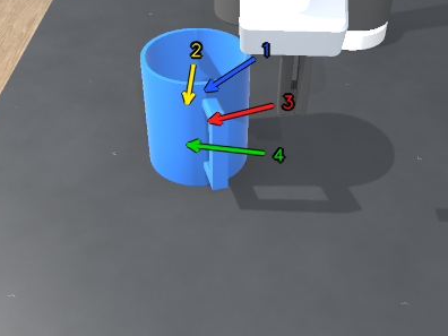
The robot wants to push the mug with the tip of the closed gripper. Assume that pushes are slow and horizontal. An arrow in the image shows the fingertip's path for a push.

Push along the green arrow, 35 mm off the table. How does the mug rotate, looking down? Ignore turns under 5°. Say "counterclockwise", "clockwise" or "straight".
clockwise

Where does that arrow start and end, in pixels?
From (263, 153) to (189, 144)
